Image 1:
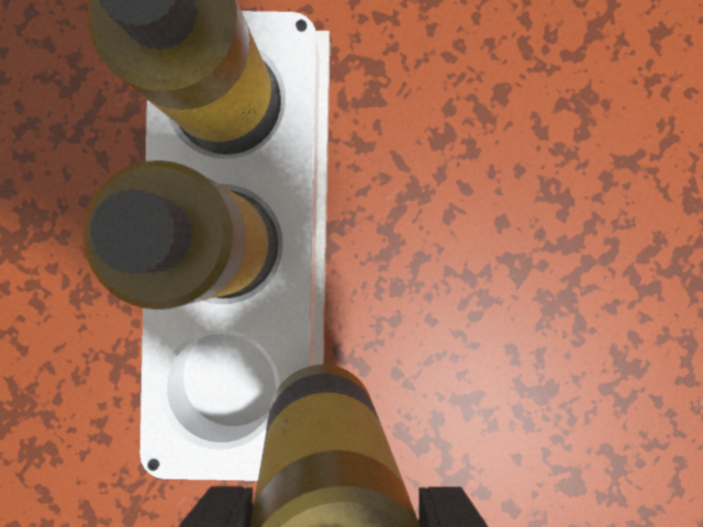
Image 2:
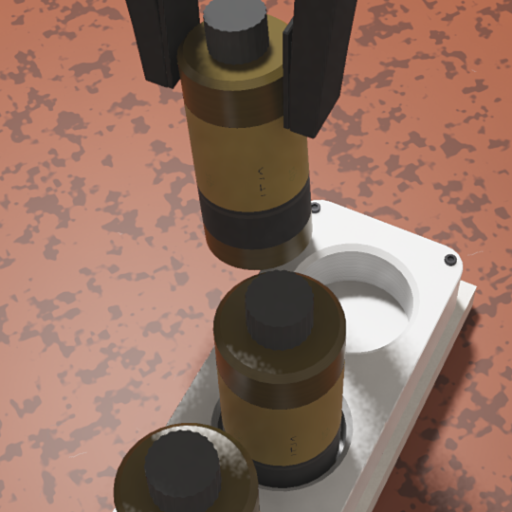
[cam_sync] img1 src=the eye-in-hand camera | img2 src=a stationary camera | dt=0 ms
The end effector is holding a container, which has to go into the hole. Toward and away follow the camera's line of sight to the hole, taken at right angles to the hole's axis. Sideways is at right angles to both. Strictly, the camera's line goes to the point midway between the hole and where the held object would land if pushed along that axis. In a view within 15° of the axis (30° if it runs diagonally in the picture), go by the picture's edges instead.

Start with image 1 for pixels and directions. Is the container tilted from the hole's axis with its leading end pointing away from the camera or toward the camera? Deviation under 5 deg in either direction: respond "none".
none
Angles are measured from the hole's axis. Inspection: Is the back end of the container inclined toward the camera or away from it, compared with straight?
The back end is inclined 2° away from the camera.
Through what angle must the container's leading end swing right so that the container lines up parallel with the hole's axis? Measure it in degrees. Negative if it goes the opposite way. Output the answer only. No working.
8
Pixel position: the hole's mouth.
(219, 389)
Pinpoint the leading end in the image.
(321, 412)
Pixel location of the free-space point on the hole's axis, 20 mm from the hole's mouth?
(203, 405)
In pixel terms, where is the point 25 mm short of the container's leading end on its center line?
(324, 445)
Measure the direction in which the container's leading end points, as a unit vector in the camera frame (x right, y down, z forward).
[-0.10, -0.09, 0.99]
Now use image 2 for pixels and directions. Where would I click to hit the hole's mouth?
(353, 297)
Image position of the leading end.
(259, 234)
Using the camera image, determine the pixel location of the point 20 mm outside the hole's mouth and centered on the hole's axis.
(355, 263)
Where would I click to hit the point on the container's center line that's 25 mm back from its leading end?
(253, 182)
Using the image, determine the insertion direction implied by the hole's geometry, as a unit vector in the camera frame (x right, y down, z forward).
[0.02, 0.57, 0.82]
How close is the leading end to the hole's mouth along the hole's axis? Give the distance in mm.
5.8 mm
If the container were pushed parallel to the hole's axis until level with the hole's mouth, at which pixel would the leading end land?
(259, 243)
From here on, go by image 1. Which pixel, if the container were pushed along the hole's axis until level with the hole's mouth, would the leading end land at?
(322, 407)
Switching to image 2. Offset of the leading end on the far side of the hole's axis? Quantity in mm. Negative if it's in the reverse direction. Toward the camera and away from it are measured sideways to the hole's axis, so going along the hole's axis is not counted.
21.9
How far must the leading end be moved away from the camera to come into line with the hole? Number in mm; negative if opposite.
-21.9
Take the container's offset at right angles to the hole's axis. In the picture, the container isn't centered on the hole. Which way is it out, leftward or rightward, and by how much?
Leftward, 32.4 mm
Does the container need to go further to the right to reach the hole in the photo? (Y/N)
Y
